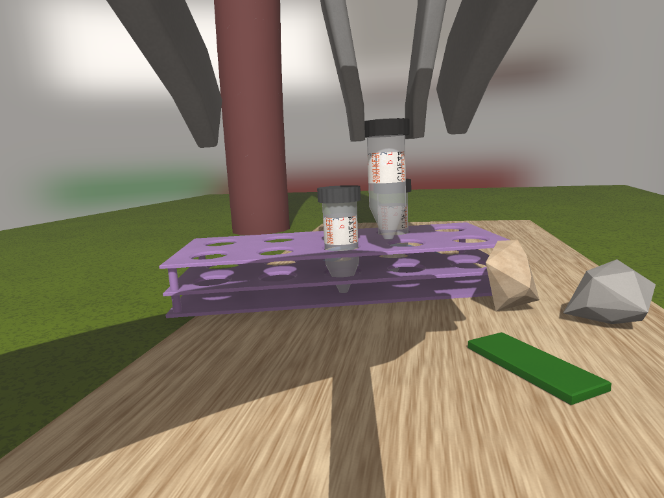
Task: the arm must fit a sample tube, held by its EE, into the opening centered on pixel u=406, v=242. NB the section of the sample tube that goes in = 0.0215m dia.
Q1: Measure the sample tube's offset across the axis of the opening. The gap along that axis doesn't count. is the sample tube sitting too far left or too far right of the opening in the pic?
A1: too far left
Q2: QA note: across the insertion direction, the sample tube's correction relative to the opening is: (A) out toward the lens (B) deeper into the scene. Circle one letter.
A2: B
